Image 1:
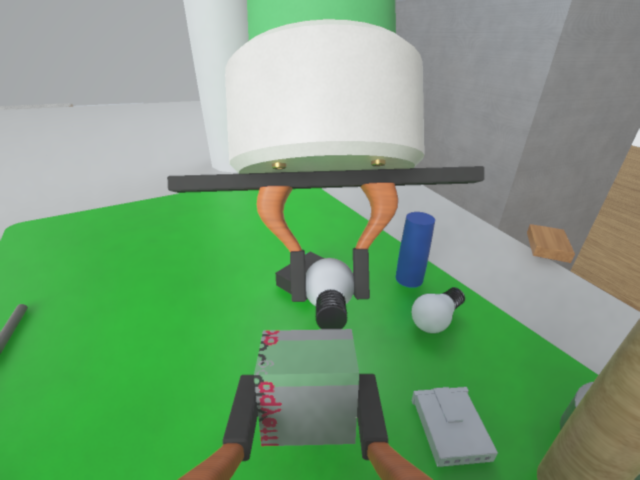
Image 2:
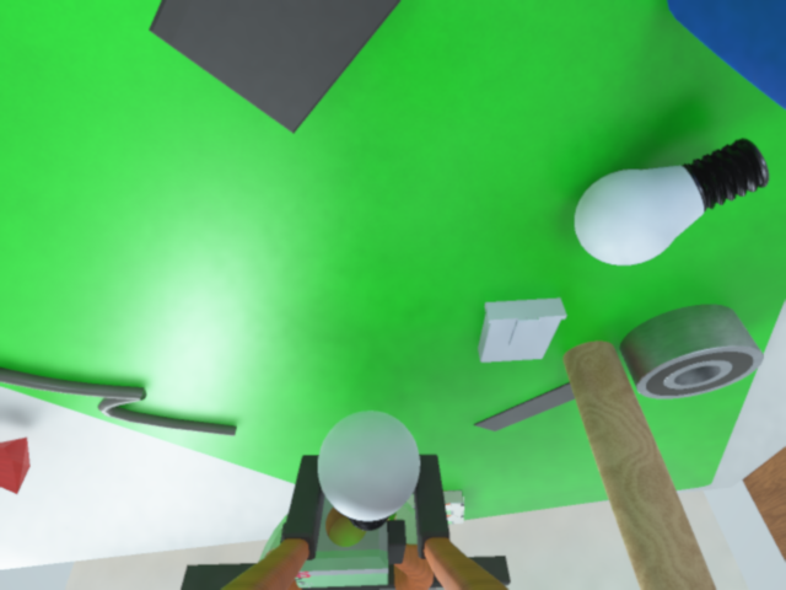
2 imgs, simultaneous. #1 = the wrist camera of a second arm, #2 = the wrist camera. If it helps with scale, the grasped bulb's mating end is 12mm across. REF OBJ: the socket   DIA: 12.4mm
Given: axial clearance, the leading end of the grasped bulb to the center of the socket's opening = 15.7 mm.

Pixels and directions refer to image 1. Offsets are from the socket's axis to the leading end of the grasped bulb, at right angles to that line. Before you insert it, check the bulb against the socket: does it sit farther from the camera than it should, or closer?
Closer
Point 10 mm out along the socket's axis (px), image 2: (344, 510)
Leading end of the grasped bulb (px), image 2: (369, 507)
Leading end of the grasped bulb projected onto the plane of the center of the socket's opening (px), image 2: (370, 527)
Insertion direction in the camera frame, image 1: [0.02, 0.39, -0.92]
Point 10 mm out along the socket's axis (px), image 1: (313, 333)
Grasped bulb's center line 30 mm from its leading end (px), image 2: (369, 453)
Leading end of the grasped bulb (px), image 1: (331, 319)
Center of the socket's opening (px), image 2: (346, 522)
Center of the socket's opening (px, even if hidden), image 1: (313, 353)
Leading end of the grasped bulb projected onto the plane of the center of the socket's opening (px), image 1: (334, 349)
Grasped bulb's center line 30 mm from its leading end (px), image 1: (329, 279)
